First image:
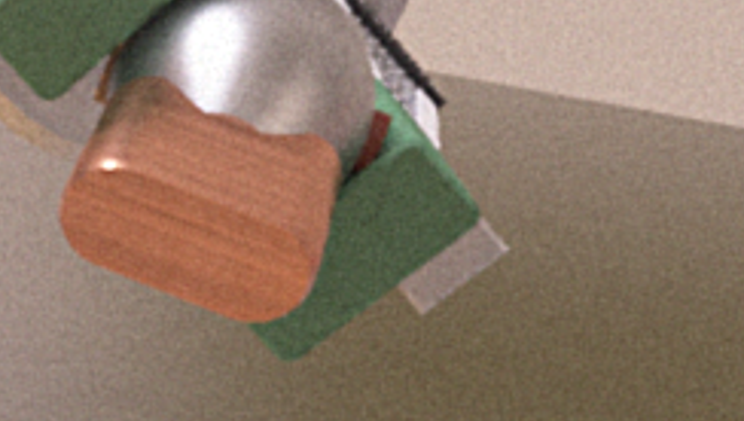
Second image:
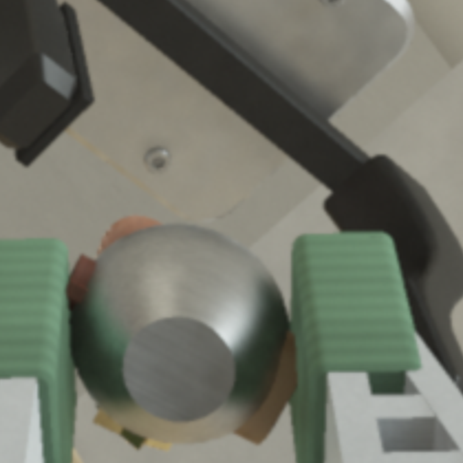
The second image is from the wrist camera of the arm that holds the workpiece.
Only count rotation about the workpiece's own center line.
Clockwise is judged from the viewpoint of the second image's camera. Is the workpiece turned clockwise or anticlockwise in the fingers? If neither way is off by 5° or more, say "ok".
clockwise
